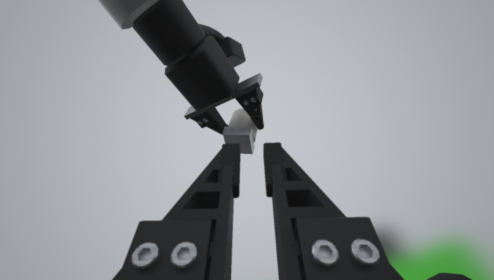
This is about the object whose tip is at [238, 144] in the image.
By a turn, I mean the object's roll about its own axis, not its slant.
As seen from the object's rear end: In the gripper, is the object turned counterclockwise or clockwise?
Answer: Counterclockwise
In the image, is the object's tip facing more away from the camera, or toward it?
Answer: Toward
